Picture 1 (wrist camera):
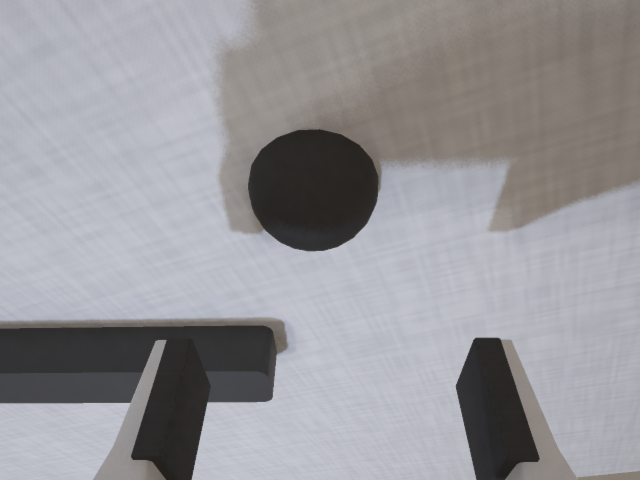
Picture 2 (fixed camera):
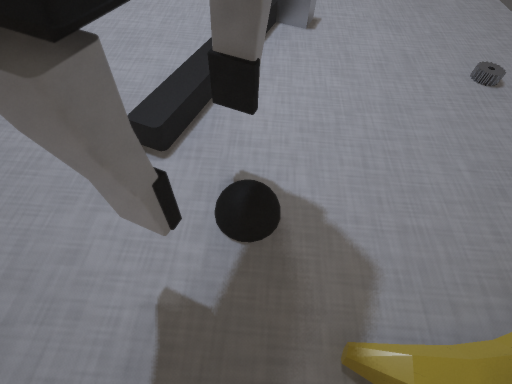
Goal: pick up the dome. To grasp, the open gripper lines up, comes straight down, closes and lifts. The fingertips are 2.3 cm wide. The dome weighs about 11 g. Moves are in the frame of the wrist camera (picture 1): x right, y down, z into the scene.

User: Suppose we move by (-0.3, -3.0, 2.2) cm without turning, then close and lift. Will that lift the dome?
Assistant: No.
